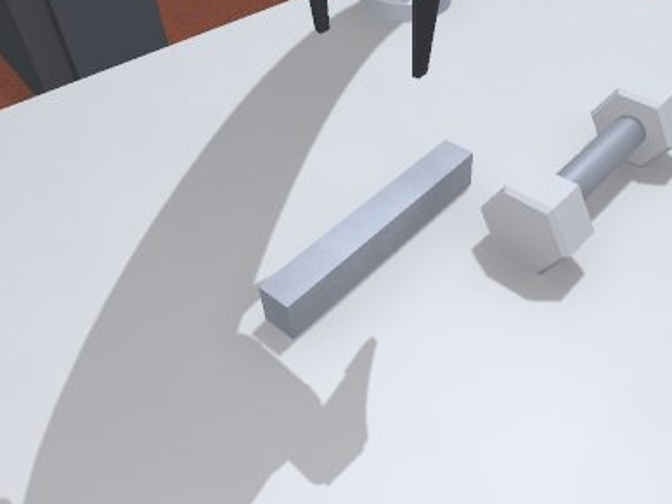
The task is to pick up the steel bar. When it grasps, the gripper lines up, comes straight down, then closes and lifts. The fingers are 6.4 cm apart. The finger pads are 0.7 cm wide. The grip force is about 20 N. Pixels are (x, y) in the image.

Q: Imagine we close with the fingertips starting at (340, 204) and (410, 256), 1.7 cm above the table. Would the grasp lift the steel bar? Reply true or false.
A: true
